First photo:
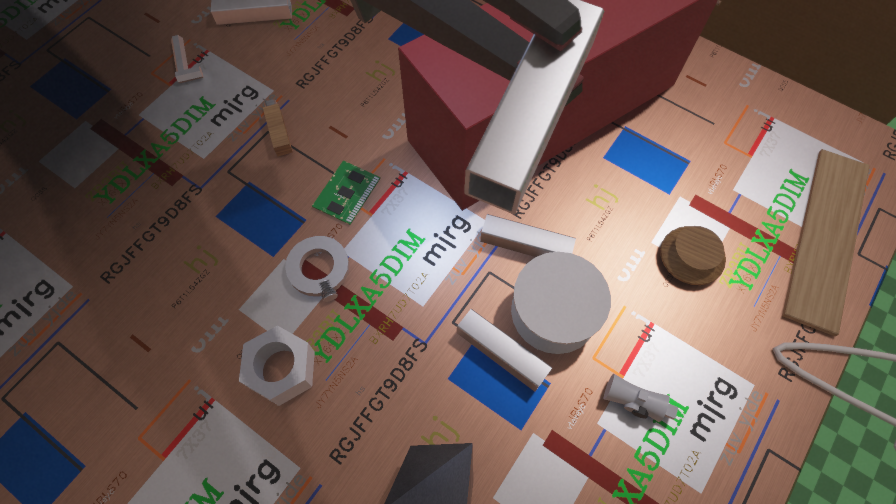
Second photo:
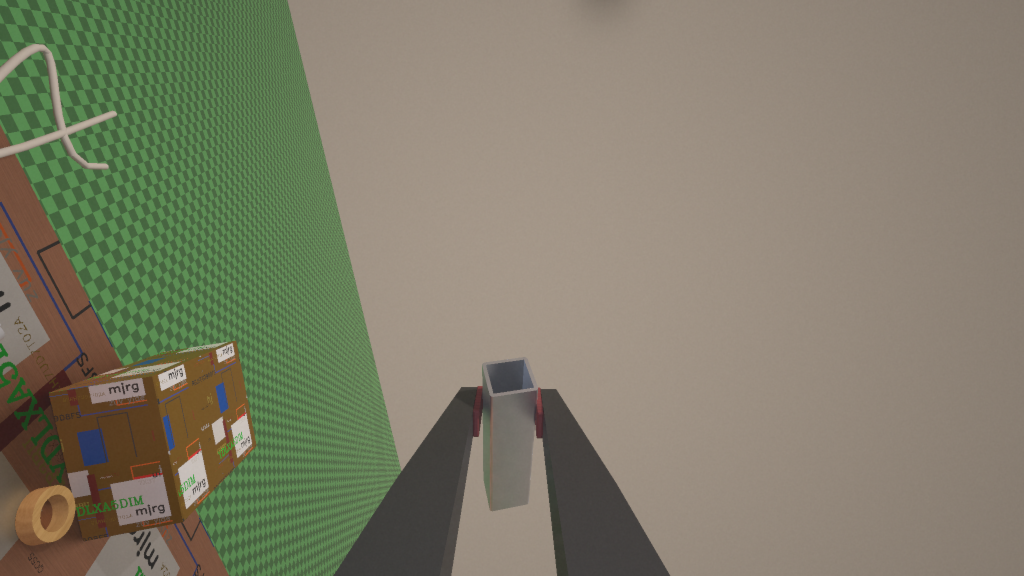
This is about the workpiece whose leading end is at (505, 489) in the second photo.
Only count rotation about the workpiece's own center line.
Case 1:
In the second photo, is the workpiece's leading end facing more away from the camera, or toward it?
Away
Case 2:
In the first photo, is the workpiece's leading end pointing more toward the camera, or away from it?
Toward
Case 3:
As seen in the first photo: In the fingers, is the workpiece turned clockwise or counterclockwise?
Clockwise
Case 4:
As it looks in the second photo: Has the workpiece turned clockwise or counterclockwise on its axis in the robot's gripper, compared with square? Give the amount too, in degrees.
Counterclockwise, 14°
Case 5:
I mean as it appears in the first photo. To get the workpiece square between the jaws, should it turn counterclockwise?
Yes
